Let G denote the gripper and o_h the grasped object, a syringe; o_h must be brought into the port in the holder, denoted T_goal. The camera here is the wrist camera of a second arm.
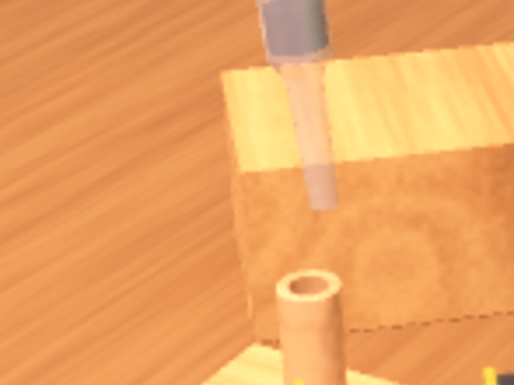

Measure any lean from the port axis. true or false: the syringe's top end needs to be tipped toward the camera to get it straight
true
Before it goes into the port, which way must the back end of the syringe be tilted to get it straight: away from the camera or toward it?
The back end must be tilted 4° toward the camera.
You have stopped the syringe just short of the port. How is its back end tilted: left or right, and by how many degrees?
Left, 5°
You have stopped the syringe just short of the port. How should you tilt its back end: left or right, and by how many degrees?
Right, 5°
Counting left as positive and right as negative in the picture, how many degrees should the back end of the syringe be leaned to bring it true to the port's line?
-5°
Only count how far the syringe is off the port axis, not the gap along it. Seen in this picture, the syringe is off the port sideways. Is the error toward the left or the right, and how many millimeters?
Toward the right, 3.1 mm
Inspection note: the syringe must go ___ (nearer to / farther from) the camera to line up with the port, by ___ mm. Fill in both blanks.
Farther from, 4.0 mm
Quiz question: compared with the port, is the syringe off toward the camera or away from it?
Toward it
